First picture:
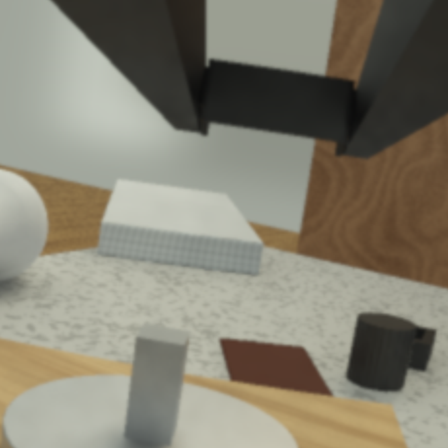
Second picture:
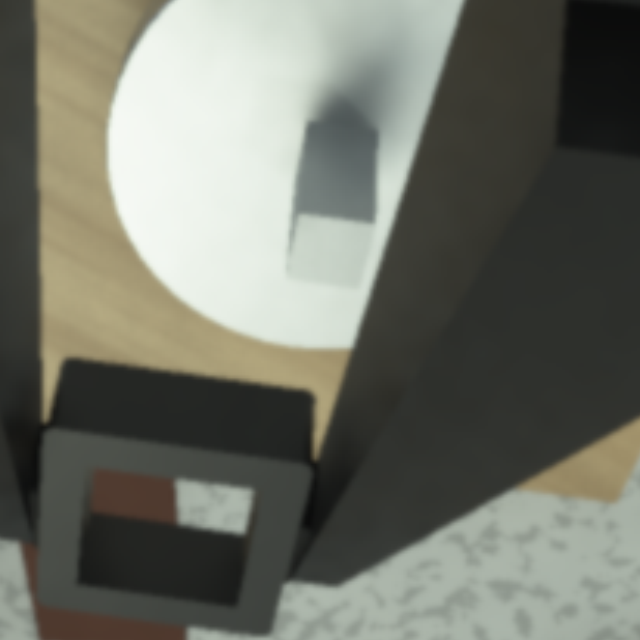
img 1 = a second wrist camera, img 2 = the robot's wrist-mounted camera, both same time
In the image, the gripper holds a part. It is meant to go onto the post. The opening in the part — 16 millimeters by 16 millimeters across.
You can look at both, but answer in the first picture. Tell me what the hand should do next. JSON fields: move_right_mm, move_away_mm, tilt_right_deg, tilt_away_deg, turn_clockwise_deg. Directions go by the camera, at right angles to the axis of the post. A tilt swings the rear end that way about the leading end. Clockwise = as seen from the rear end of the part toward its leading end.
{"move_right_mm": -13.9, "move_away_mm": 1.2, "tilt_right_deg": 0, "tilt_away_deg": 0, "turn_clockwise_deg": 0}
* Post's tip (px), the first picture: [163, 333]
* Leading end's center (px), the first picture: [273, 130]
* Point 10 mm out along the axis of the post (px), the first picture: [171, 281]
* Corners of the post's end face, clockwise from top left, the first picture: [144, 323], [190, 331], [184, 345], [135, 336]
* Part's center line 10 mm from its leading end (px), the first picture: [281, 74]
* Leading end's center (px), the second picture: [175, 465]
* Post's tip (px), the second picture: [329, 252]
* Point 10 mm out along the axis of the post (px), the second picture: [326, 304]
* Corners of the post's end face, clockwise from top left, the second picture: [298, 213], [376, 224], [359, 289], [285, 279]
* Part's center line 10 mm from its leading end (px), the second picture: [165, 538]
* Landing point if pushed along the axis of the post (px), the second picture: [211, 232]
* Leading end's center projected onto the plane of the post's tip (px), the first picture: [238, 347]
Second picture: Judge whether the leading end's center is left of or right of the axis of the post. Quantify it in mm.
Left, 13.9 mm
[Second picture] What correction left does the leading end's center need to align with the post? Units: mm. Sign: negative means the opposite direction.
-13.9
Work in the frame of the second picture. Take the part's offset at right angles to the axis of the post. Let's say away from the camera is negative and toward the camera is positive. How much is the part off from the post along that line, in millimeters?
+1.4 mm
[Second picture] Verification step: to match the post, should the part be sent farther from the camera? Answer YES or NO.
YES
